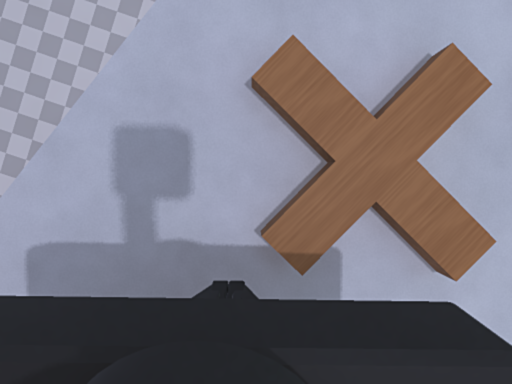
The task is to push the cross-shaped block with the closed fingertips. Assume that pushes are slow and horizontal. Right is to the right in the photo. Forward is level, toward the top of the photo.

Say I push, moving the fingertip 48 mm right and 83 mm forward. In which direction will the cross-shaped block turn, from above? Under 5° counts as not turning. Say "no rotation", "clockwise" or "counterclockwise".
clockwise

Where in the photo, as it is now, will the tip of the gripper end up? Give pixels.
(326, 123)

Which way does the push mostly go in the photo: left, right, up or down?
up

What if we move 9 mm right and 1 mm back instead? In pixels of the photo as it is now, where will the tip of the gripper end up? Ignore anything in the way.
(246, 293)
